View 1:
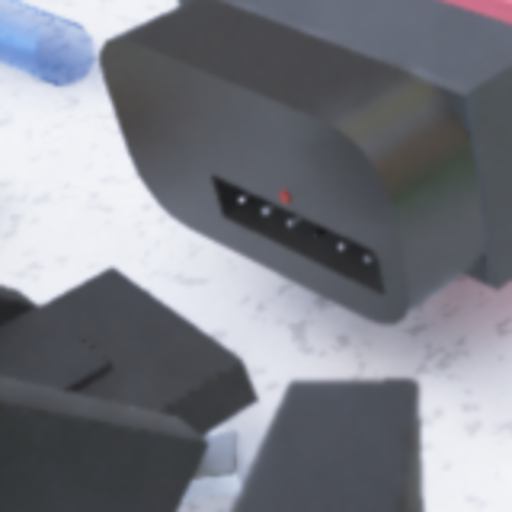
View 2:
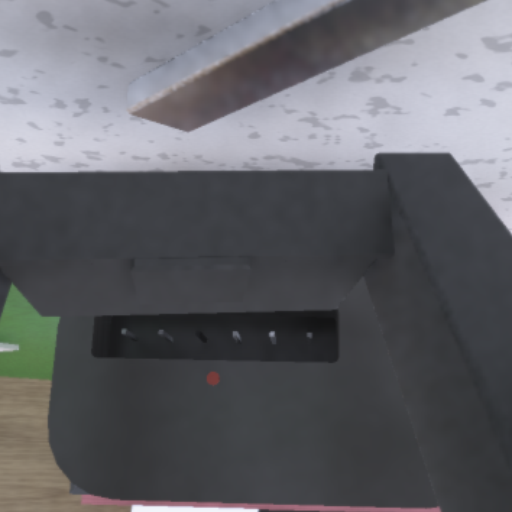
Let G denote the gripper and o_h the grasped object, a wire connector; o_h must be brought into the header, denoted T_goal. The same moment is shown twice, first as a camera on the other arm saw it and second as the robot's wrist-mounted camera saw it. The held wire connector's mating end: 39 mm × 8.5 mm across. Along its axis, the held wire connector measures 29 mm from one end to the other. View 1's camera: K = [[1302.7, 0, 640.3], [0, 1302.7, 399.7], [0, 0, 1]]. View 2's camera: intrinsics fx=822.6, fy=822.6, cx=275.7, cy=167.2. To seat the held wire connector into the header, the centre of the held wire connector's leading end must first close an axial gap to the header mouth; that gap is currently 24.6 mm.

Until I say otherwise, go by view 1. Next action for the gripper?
Swing the wire connector's back end 2° down in the image and 7° closer to the camera, pivoting on its leading end. Twist it 4° clockwise, as seen from its back end. Move the wire connector 3.1 mm up in the image and 1.5 mm closer to the camera. Then slide it straight in.
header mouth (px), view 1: (295, 233)
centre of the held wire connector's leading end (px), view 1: (183, 329)
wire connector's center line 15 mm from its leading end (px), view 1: (96, 381)
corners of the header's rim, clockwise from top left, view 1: (210, 173), (376, 251), (385, 296), (222, 216)
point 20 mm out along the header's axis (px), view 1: (198, 295)
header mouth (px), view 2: (215, 332)
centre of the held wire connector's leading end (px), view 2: (191, 281)
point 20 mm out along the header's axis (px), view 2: (200, 312)
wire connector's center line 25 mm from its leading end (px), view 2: (191, 225)
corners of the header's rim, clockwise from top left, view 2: (95, 302), (339, 306), (339, 362), (90, 357)
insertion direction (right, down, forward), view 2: [0.03, 0.32, 0.95]
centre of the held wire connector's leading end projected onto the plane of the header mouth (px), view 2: (211, 310)
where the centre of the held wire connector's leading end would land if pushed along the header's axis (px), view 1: (302, 251)

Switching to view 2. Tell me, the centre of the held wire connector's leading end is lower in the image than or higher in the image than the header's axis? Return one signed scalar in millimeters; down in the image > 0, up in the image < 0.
-3.4

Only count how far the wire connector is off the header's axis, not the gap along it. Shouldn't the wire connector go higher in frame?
No
